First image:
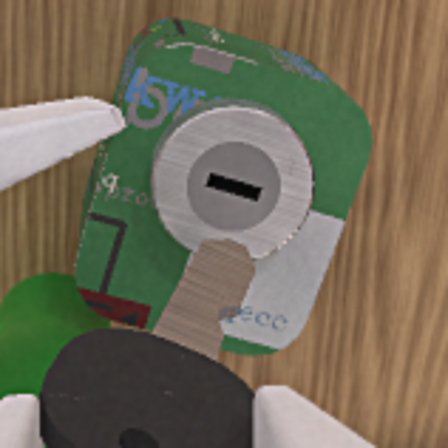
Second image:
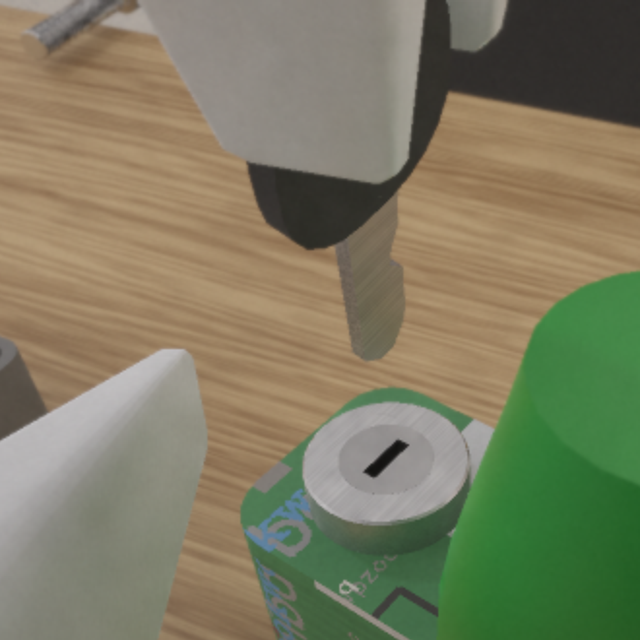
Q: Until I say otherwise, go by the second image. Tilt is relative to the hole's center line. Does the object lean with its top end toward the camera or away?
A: toward
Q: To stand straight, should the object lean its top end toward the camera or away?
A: away
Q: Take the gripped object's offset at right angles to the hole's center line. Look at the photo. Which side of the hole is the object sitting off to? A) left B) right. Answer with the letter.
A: B
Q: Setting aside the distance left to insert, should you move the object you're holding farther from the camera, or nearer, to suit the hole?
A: Farther
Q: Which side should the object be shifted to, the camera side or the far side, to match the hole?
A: The far side, 2.8 mm.
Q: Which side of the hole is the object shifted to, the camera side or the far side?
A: The camera side, 2.8 mm.
